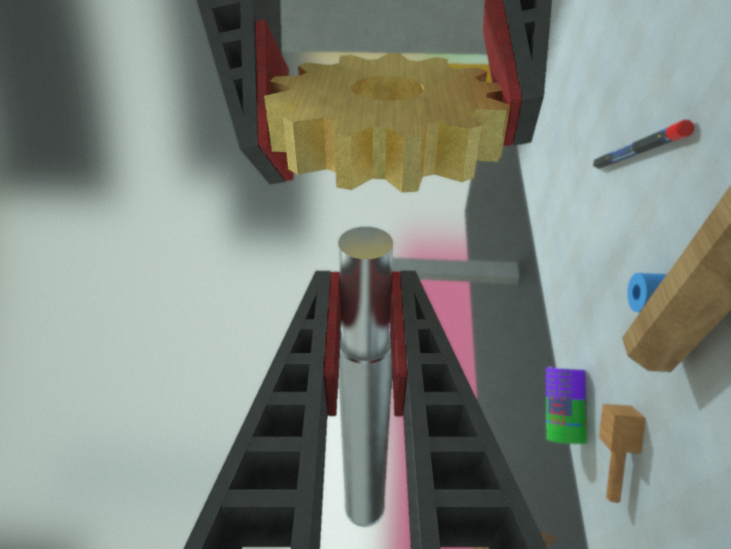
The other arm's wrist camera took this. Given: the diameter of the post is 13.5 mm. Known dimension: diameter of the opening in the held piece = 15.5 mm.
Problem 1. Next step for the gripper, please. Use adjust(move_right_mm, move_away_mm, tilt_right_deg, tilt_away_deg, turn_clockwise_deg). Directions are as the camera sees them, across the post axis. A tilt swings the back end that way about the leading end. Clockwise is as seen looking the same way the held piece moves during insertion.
adjust(-4.3, -8.7, 0, -1, 0)
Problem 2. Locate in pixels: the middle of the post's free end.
(365, 242)
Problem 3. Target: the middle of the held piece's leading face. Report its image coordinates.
(386, 135)
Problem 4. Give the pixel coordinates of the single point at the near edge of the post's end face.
(365, 259)
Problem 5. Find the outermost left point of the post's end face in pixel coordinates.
(338, 241)
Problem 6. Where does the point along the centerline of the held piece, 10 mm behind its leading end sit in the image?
(387, 90)
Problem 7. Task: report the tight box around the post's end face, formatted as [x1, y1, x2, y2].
[338, 226, 393, 259]
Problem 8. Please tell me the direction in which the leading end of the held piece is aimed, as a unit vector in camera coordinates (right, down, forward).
[0.00, 0.78, 0.63]
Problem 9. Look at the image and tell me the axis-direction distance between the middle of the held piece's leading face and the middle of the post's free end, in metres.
0.0237 m
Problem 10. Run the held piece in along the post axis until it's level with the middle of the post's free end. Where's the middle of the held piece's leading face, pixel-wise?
(383, 222)
